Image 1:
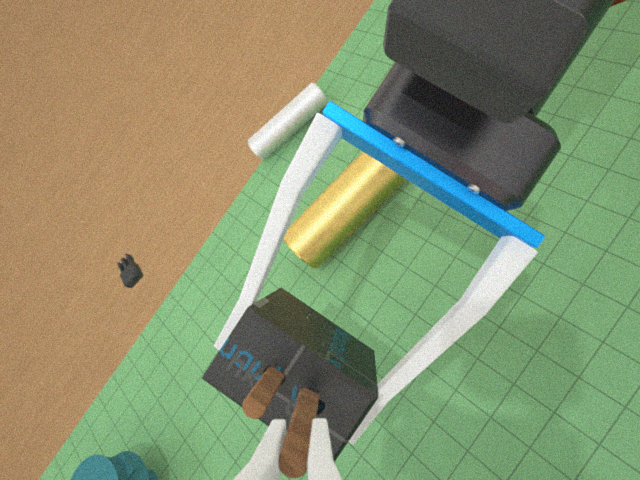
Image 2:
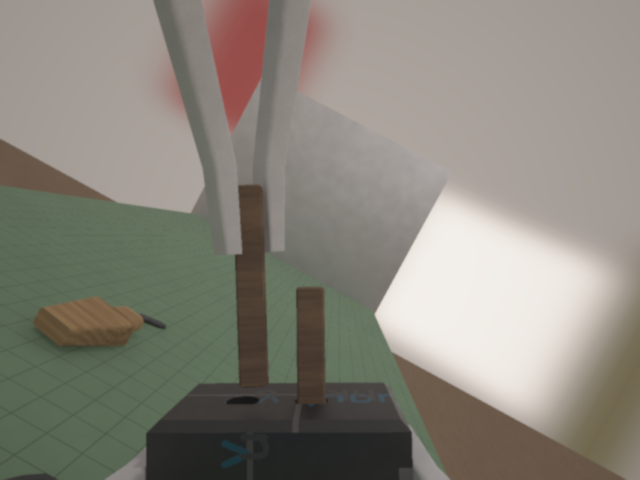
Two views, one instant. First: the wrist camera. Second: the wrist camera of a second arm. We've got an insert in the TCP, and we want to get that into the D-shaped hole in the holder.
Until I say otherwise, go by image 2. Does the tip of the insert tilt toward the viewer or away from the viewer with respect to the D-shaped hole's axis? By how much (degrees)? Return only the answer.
4 degrees away

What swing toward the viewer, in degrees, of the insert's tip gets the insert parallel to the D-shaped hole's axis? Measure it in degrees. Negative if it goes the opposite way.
4

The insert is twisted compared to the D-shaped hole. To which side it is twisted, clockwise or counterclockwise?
Counterclockwise

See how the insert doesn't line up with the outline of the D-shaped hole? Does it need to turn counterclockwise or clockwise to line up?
clockwise

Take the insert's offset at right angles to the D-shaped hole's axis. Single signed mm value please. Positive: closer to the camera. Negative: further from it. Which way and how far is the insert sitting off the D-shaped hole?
4.3

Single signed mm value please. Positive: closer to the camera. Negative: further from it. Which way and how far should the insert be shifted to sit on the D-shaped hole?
-4.3

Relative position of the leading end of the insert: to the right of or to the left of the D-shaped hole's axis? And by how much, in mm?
3.1 mm right

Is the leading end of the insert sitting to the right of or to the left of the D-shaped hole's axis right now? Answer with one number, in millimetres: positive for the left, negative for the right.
-3.1

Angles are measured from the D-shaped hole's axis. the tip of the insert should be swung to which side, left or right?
left

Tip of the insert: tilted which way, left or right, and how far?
2° to the right
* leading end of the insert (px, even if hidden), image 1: (309, 395)
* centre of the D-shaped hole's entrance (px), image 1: (313, 403)
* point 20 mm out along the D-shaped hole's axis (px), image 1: (306, 426)
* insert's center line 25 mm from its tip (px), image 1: (303, 420)
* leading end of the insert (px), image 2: (254, 385)
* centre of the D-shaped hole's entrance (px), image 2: (242, 400)
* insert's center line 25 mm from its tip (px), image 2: (251, 293)
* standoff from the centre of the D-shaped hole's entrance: 5.3 mm
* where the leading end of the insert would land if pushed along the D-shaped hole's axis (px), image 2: (254, 405)
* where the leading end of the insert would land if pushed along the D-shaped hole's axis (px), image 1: (310, 390)

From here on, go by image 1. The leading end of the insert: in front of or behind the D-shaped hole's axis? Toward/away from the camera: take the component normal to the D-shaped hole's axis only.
in front

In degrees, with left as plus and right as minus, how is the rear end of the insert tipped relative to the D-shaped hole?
-2°

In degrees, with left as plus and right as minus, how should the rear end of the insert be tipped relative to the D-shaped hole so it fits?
+2°

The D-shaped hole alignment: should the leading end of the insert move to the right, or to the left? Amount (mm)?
2.7 mm right

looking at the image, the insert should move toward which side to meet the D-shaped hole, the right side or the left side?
the right side
